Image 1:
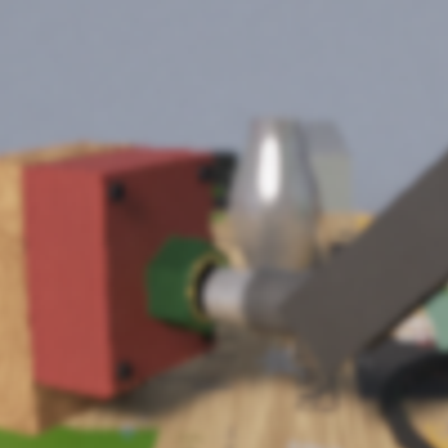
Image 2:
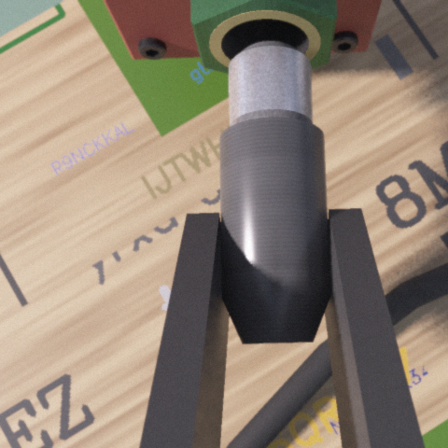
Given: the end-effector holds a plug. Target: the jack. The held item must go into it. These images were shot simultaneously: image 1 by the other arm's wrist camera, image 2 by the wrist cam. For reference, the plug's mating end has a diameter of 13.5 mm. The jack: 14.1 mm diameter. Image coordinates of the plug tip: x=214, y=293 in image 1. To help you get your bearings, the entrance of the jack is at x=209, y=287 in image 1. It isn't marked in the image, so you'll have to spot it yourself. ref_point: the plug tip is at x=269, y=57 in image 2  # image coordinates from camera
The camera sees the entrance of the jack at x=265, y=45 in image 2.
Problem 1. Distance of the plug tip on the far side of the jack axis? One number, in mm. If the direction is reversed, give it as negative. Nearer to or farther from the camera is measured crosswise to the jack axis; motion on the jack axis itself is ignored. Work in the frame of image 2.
1.6
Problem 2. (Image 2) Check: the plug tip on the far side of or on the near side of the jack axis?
Far side
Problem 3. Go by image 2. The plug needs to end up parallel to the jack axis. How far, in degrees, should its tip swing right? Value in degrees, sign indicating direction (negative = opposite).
0
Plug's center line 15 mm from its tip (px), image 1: x=264, y=300
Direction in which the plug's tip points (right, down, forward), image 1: [-0.90, -0.10, 0.43]
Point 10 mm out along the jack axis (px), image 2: x=266, y=105
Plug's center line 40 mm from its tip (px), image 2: x=276, y=301
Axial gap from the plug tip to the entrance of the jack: 1.2 mm
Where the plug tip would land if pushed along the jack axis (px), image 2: x=269, y=51
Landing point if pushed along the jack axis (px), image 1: x=210, y=293
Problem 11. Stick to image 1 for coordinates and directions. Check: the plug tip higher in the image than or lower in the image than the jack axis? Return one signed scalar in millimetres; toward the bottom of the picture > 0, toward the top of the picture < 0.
1.3
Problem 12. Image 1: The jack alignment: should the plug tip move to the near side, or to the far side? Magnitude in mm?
Near side, 1.1 mm
